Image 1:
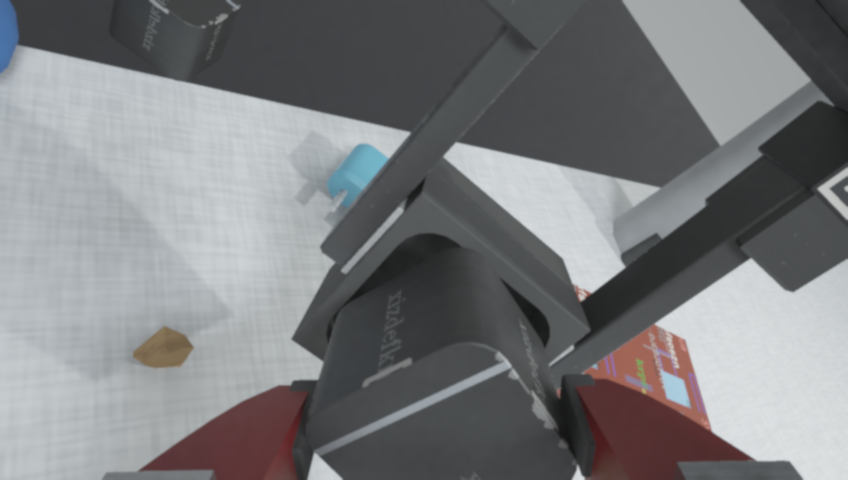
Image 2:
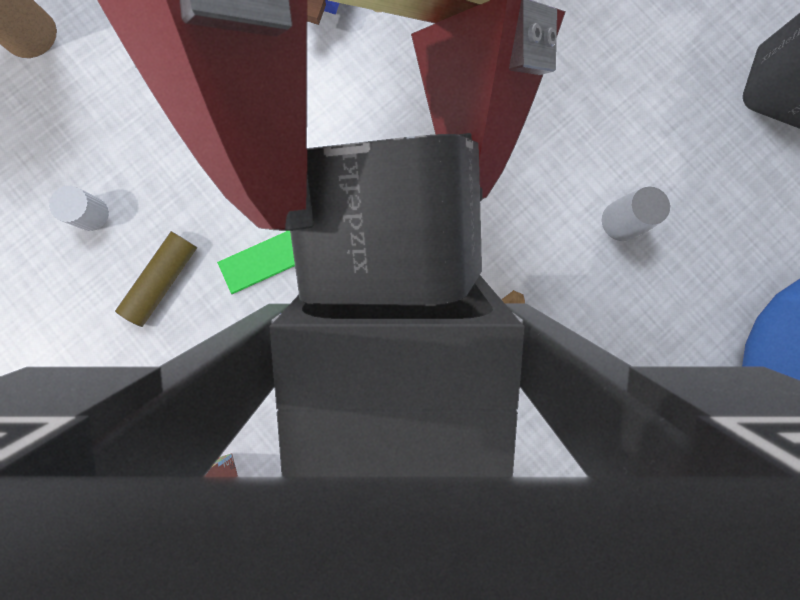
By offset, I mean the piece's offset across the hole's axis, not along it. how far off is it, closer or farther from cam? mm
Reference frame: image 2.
closer, 2.4 mm
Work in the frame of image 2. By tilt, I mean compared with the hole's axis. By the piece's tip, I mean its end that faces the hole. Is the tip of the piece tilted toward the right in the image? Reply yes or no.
yes
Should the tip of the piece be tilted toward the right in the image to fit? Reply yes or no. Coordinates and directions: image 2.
no
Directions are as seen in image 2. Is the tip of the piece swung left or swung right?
It's swung right.
